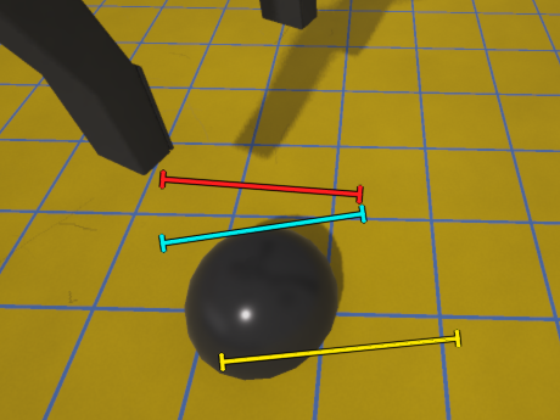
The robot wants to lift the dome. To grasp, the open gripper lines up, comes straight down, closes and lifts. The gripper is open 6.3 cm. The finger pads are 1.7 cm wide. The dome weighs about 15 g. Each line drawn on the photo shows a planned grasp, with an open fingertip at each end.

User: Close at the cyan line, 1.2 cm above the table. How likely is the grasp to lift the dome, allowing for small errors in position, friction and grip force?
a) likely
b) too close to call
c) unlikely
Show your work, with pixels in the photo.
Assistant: Open fingertips: [162, 243] and [362, 213]
Way in: clear.
The fingers overlap it by 0.8 cm from their tips.
They meet a corner or a slope.
That's too steep for friction to hold.
Answer: c
